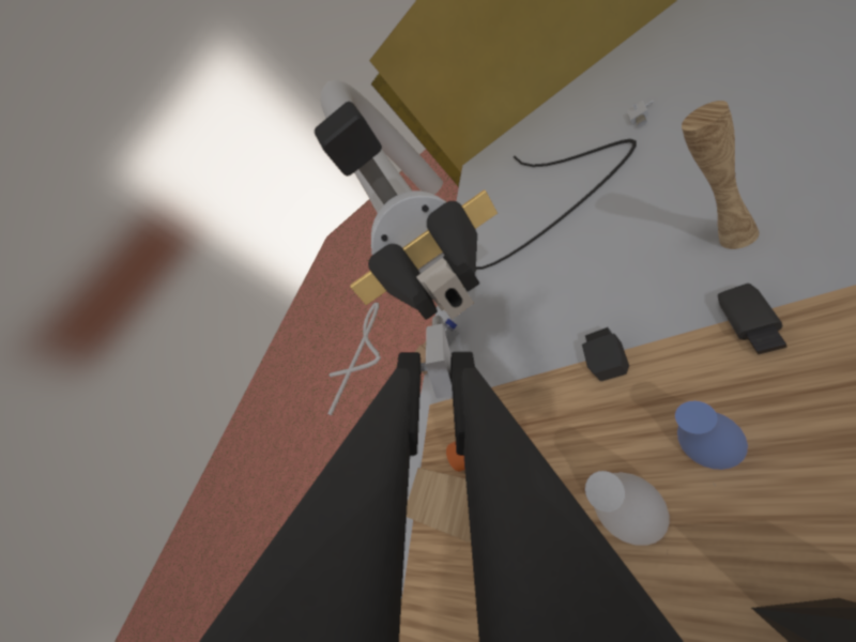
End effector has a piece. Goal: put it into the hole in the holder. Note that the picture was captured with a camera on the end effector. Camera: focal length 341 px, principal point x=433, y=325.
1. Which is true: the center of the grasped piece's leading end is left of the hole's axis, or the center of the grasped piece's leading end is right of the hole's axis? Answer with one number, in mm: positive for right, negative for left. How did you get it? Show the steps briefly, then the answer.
Tip at x=438, y=323, hole at x=453, y=297
Gap along the axis ≈ 11.8 mm
Pushed straight in, it lands at x=432, y=313
Its miss has a component of 21.6 px left
Scale that way ≈ 2.11 px/mm
Offset = 21.6 / 2.11 = 10.2 mm
Answer: -10.2
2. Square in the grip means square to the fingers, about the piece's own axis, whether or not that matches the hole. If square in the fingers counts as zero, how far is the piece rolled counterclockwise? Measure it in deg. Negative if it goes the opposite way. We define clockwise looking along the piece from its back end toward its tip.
13
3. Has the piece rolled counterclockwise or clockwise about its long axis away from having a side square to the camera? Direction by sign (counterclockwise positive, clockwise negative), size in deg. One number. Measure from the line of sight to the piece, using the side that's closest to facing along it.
12
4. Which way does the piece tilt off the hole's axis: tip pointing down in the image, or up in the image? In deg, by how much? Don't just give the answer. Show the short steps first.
Tip at x=438, y=323
30 mm back along its center line: x=439, y=367
If it were straight, that would be at x=460, y=357
The difference has a component of 9.2 px down in the image
At about 2.47 px/mm, that's 9.2 / 2.47 = 3.7 mm
Its back end leans asin(3.7 / 30) = 7° that way, so its tip points up in the image
Answer: 7 deg up
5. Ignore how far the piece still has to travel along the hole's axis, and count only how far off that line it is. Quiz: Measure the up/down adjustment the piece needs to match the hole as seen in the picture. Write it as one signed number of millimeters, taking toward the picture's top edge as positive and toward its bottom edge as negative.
+6.9 mm
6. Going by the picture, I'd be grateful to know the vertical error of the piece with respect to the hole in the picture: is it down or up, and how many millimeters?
Down, 6.9 mm
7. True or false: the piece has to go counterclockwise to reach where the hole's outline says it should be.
True.
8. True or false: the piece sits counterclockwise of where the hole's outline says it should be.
False.
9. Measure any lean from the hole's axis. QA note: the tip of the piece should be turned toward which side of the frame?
Left
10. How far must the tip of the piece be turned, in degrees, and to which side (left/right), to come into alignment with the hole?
14 degrees, left
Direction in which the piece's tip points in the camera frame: [0.00, -0.51, 0.86]
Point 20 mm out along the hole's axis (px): x=468, y=313
